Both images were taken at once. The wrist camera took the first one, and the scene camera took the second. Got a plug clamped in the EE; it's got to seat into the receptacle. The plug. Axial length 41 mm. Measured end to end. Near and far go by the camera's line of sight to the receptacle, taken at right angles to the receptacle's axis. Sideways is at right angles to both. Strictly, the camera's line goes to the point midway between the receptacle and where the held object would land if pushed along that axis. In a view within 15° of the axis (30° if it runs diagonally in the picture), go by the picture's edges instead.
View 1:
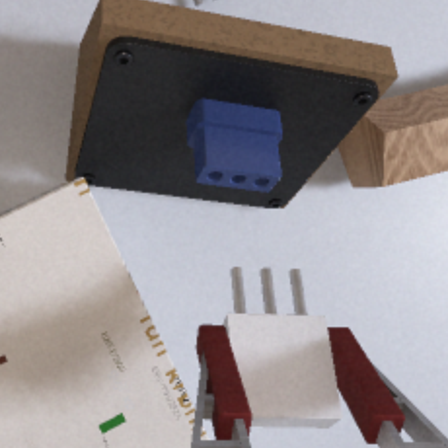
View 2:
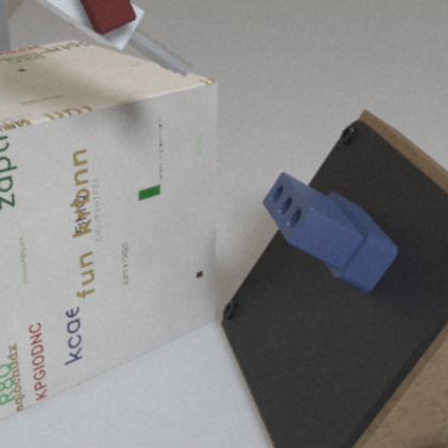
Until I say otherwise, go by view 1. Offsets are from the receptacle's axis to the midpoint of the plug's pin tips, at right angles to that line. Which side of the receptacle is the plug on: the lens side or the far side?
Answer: the lens side
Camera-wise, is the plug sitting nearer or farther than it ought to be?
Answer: nearer
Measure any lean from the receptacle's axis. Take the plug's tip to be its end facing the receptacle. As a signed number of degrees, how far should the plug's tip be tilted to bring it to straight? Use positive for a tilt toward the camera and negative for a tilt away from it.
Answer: +3°
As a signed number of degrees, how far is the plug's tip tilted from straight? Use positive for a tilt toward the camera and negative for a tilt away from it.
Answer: -3°
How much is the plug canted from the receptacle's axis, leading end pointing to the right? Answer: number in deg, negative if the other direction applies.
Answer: 0
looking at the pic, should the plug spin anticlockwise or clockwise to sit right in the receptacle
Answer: clockwise
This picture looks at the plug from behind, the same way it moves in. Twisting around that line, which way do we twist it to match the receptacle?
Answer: Clockwise.
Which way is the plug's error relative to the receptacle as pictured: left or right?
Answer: Right
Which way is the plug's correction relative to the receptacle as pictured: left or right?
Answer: Left
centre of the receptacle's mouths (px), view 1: [238, 179]
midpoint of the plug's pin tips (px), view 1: [265, 270]
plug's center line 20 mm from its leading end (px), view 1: [274, 339]
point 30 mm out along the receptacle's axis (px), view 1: [246, 262]
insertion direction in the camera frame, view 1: [0.00, -0.90, 0.45]
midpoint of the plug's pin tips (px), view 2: [178, 67]
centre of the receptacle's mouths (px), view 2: [285, 205]
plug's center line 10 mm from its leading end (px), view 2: [141, 41]
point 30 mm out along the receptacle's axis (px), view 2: [182, 148]
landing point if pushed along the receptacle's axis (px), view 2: [317, 150]
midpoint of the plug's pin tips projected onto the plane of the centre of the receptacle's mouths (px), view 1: [252, 150]
